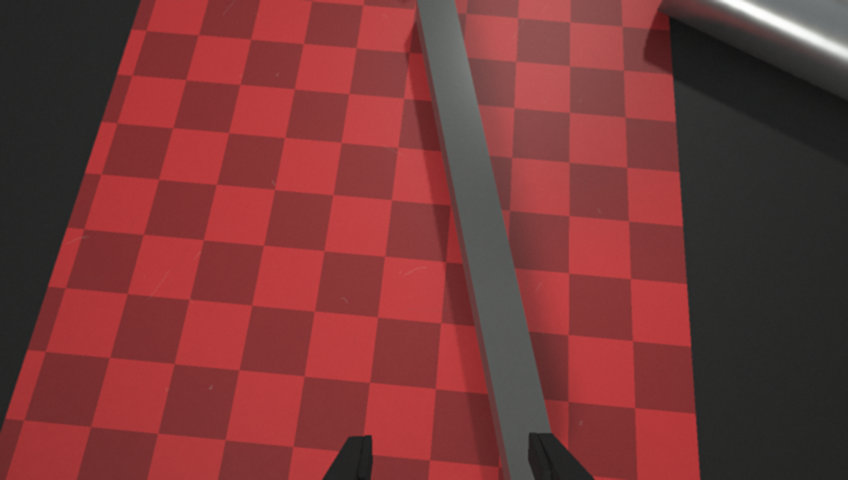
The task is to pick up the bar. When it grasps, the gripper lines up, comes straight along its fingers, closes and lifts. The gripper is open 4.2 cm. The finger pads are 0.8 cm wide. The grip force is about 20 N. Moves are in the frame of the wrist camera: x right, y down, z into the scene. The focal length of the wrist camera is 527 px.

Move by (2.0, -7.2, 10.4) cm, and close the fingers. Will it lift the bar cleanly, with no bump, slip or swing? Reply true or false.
true
